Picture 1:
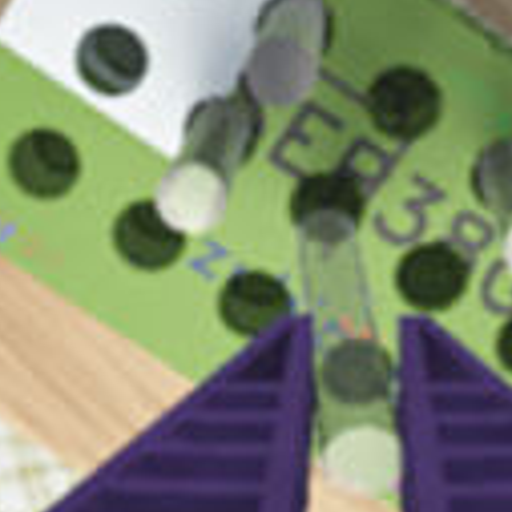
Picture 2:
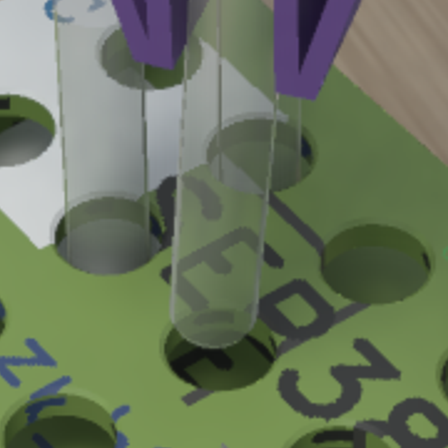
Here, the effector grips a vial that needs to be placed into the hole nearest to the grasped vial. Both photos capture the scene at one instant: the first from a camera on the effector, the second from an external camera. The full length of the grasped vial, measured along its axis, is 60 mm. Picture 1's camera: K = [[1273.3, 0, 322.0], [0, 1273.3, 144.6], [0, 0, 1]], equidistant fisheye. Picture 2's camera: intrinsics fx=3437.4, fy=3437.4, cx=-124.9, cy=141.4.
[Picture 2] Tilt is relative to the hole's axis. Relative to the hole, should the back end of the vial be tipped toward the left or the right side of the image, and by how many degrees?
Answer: Toward the left side, 3 degrees
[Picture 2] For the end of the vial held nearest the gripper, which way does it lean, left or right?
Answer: right
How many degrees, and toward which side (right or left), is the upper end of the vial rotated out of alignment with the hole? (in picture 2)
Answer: 3° to the right
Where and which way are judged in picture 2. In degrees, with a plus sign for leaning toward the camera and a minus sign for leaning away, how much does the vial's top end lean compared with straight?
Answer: +6°
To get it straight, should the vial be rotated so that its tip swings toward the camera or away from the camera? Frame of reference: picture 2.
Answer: Toward the camera
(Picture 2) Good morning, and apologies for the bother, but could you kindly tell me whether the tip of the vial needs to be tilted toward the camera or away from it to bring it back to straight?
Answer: Toward
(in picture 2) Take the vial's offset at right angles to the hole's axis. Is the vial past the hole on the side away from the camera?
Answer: No
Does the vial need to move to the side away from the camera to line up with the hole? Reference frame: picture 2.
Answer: Yes
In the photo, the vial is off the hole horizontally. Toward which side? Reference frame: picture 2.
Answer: The left side
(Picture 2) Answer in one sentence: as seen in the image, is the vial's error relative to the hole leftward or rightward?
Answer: Its error is leftward.
